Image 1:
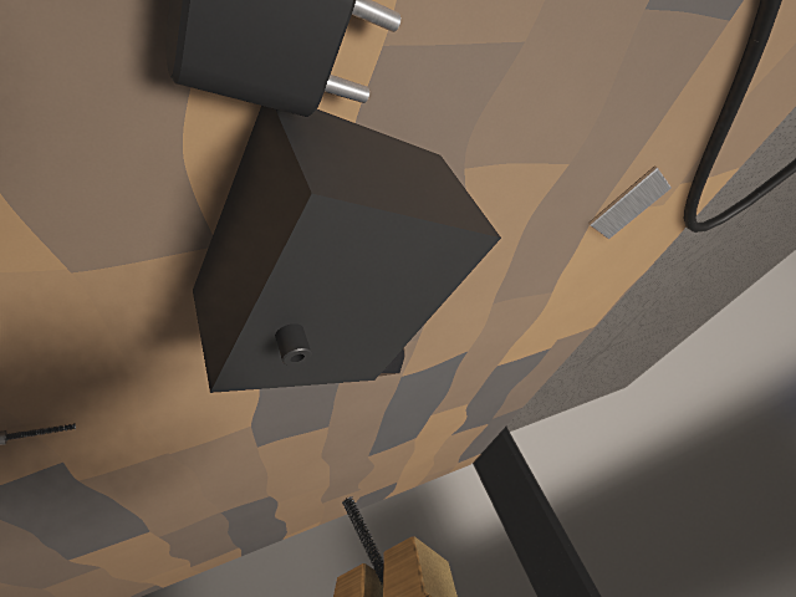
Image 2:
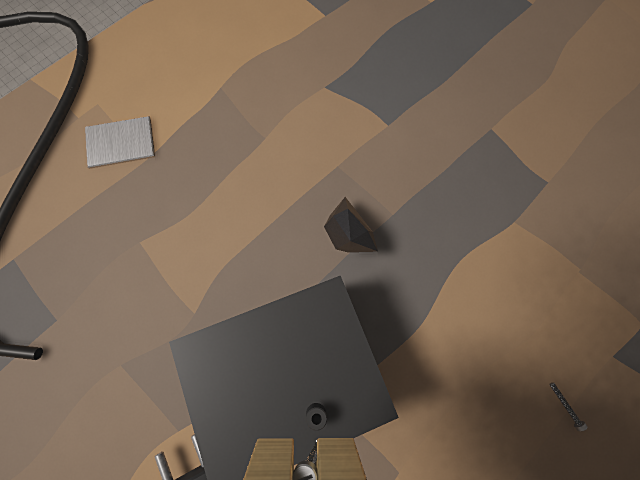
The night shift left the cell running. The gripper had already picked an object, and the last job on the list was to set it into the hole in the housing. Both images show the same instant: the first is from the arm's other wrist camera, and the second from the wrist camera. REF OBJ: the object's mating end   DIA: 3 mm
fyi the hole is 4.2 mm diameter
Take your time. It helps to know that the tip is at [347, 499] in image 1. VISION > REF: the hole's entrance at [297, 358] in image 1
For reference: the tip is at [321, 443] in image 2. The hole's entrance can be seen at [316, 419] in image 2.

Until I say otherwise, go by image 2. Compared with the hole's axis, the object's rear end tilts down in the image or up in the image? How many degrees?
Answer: up, 0.2°

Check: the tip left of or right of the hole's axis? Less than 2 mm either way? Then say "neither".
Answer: neither

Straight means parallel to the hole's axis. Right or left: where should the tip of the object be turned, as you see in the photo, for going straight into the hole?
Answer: left

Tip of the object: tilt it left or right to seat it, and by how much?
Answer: Left by 10.4°

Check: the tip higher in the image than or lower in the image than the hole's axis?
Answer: higher

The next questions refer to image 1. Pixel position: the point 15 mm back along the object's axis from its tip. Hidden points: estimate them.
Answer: [376, 559]

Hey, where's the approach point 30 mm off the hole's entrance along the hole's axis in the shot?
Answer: [327, 456]

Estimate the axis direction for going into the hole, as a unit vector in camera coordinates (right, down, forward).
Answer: [-0.38, -0.76, 0.53]

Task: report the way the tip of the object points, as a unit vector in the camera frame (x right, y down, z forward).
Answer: [-0.51, -0.64, 0.57]

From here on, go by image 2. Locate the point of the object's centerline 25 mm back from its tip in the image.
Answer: [305, 476]

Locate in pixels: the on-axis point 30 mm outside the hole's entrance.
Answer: [319, 441]

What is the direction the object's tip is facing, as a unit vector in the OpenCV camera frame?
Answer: [0.14, 0.26, 0.96]

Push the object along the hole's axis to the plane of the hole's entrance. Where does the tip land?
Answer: [317, 412]

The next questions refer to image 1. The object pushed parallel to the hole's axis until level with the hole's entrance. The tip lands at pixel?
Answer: [303, 360]

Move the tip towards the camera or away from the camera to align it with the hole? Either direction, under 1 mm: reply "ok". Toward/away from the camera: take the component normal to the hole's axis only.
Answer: towards

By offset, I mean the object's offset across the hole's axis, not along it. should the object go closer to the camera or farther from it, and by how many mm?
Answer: closer to the camera, 2.2 mm
